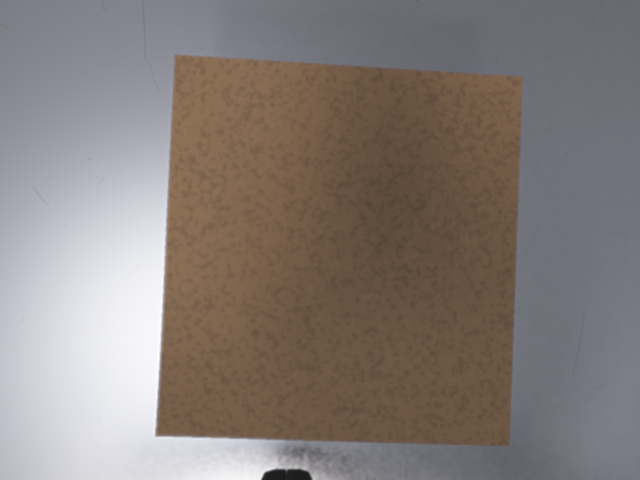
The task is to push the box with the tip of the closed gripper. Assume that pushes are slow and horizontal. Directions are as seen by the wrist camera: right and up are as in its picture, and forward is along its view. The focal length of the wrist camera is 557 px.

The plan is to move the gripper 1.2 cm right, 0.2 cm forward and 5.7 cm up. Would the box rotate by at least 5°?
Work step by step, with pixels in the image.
The push goes from (286, 476) to (333, 254).
In the image, it goes mostly up.
The center of mass is at (333, 252).
The push's line passes through the center of mass.
Pushing up, through the center of mass, slides it with almost no turn.
Answer: No.
